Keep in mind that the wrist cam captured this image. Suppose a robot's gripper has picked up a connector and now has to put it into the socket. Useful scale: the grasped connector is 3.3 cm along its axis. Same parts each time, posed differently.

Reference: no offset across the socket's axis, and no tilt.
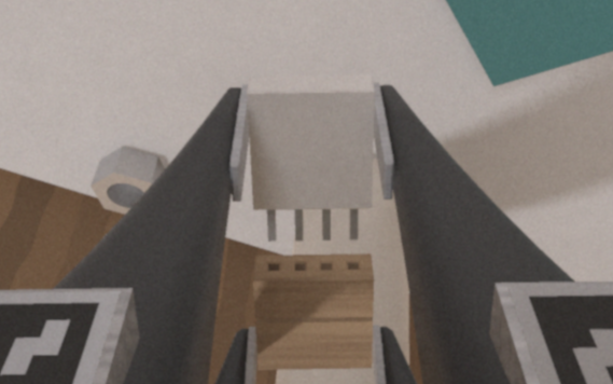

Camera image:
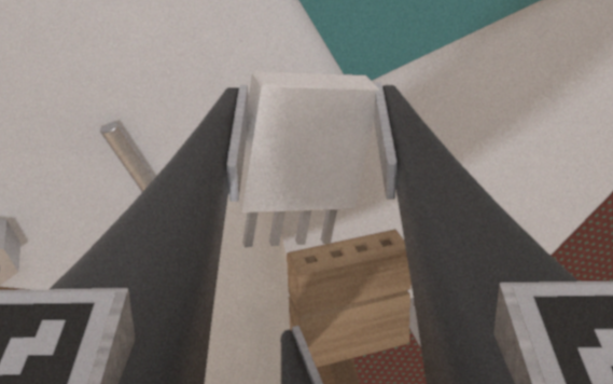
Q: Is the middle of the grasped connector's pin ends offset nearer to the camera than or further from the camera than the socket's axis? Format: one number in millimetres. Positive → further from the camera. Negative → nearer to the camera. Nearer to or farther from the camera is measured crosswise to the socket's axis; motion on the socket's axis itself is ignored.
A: -3.2
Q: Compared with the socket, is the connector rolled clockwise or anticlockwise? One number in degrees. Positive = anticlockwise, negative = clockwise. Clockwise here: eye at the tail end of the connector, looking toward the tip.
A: 0
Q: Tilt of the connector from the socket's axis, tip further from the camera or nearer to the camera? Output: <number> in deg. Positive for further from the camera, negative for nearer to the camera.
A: -3
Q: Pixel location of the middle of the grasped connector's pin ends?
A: [287, 243]

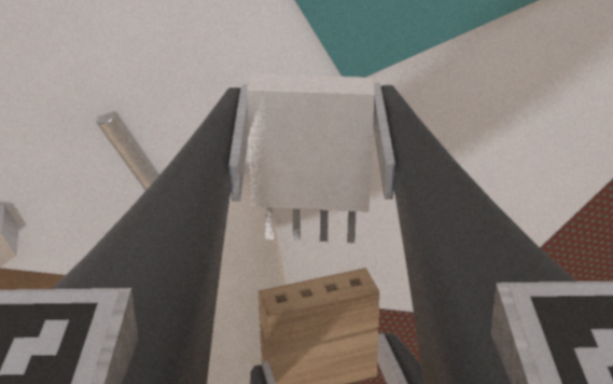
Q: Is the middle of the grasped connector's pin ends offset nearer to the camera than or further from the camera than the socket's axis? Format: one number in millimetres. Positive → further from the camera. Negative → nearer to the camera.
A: -0.9
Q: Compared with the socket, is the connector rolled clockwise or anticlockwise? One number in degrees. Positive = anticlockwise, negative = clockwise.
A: -21
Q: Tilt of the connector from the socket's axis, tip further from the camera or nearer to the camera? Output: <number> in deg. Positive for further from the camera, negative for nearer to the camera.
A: 0
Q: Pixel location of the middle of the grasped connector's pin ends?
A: [310, 238]
